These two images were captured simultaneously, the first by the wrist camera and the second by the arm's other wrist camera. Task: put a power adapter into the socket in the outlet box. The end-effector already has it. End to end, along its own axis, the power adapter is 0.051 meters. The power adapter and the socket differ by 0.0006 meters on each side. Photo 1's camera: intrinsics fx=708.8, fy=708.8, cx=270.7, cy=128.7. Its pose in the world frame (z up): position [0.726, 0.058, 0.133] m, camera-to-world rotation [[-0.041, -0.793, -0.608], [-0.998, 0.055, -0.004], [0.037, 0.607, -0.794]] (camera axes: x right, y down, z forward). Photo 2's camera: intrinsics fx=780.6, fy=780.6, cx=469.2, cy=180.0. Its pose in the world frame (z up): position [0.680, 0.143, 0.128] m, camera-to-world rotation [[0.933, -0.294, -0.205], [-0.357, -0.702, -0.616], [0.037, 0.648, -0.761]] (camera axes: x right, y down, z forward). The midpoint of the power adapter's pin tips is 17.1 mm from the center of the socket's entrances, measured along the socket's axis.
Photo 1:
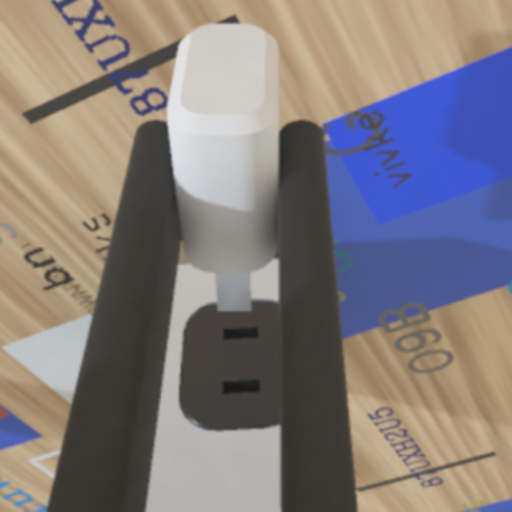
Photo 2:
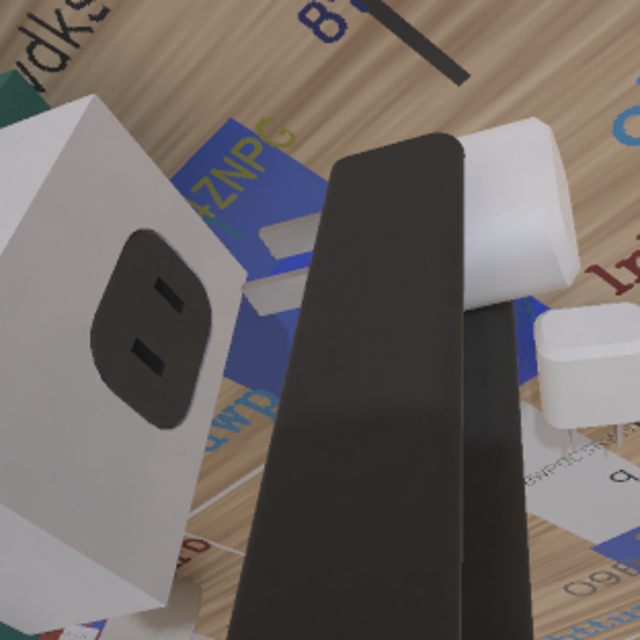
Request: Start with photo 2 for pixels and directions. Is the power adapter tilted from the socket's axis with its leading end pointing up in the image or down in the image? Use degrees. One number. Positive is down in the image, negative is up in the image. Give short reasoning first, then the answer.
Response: Leading end at [258, 271]
50 mm back along its center line: [555, 196]
If it were straight, that would be at [550, 181]
The difference has a component of 16.0 px down in the image
At about 6.66 px/mm, that's 16.0 / 6.66 = 2.4 mm
Its rear end leans asin(2.4 / 50) = 3° that way, so its leading end points up in the image
So: -3
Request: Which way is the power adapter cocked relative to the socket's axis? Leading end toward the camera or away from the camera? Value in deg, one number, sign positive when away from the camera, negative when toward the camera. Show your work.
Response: If it were straight, the power adapter would be seen about 62° from end-on
It's seen about 62° from end-on
Its rear end leans 62 - 62 = 0°
So: 0
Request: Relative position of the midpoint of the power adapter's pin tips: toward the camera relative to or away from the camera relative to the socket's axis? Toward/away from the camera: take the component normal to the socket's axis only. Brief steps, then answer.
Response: Photo 2: leading end at [258, 271], socket at [159, 325]
Photo 1: leading end at [235, 282], socket at [241, 359]
Let g be the gap along the axis, d the offset away from photo 2's camera, and s the offset downward in photo 2
s ≈ -3.7 mm
In photo 2 it looks 16.5 mm out along the axis: 0.82 g + 0.58 d + 0.01 s = 16.5
In photo 1 it looks 0.7 mm across the axis (right is positive): 0.73 d + 0.68 s = 0.7
Solving: g = 17.1 mm, d = 4.4 mm
So: Away
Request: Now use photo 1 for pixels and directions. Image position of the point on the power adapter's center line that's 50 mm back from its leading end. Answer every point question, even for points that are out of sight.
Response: [225, 72]
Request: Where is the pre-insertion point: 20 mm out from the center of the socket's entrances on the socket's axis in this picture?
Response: [233, 295]
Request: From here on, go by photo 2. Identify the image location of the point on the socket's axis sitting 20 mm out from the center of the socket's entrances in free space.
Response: [268, 292]
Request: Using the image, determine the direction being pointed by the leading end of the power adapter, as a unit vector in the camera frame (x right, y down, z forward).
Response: [-0.95, 0.25, 0.20]
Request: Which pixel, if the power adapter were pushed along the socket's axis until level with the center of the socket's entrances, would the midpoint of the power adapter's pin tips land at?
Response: [169, 299]
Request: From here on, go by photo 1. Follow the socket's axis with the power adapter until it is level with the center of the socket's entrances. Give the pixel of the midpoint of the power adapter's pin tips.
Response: [241, 335]
